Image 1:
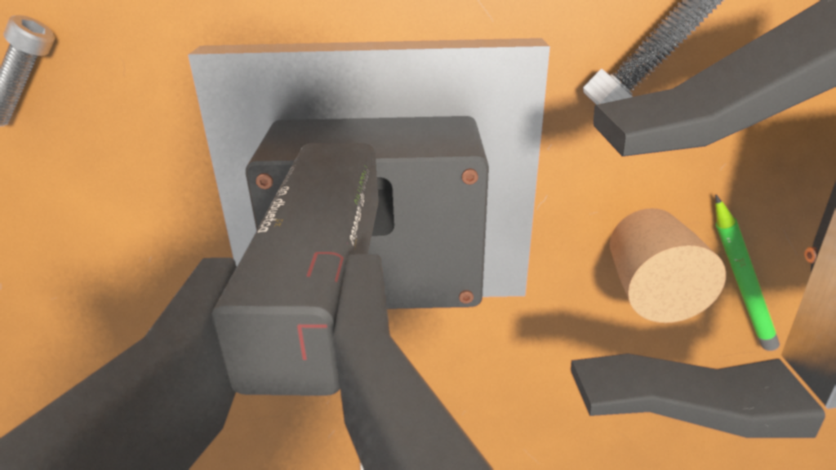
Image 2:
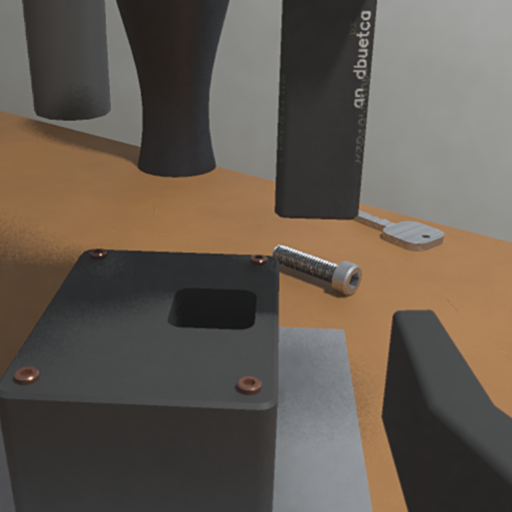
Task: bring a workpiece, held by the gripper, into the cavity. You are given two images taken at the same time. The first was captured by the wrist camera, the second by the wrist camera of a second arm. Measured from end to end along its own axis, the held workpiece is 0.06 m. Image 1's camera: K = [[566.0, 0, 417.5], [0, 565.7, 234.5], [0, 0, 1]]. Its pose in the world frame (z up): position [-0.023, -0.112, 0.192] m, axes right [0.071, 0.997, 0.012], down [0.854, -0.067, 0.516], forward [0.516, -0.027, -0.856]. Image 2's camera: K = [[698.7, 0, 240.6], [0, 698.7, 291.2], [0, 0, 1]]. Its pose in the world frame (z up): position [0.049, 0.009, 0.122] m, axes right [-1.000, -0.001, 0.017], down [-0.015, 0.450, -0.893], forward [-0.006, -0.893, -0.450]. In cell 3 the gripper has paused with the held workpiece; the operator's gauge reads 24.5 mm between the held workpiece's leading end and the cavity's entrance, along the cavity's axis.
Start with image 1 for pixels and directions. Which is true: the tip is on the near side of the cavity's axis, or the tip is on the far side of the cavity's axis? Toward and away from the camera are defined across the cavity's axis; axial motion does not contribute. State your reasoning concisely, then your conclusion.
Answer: Image 1: tip at [340, 176], cavity at [360, 207]
Image 2: tip at [314, 207], cavity at [213, 307]
Let g be the gap along the axis, d the offset away from image 1's camera, and s the offset to the right in image 1
s ≈ -6.5 mm
In image 1 it looks -6.6 mm out along the axis: 0.48 g + 0.88 d + 0.04 s = -6.6
In image 2 it looks 21.3 mm out along the axis: 0.88 g + 0.16 d - 0.44 s = 21.3
Solving: g = 24.7 mm, d = -20.7 mm
Answer: near side

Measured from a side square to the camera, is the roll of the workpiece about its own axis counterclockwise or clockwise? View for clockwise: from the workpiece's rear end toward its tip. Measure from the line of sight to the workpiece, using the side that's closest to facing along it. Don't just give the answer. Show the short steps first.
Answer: Across its tip, its midline runs from [307, 176] to [374, 176]
Square to the camera, that would run from [308, 164] to [372, 187]
So it's rolled about 22° counterclockwise
Answer: counterclockwise

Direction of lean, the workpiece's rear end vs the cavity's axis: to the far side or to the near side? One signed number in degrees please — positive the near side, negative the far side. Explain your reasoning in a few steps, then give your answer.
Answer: Tip at [340, 176]
50 mm back along its center line: [293, 311]
If it were straight, that would be at [307, 310]
The difference has a component of 3.6 px to the far side
At about 4.88 px/mm, that's 3.6 / 4.88 = 0.7 mm
Its rear end leans asin(0.7 / 50) = 1° that way, so its tip points to the near side
Answer: -1
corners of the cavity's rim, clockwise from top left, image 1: [323, 178], [392, 176], [395, 235], [330, 237]
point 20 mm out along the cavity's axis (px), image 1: [354, 244]
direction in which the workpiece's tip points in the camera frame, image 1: [0.04, -0.52, 0.85]
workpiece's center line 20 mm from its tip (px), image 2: [320, 112]
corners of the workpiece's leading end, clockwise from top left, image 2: [278, 196], [348, 198], [355, 220], [278, 217]
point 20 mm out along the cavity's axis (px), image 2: [213, 226]
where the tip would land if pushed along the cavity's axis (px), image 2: [308, 309]
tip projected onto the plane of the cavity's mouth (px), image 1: [350, 137]
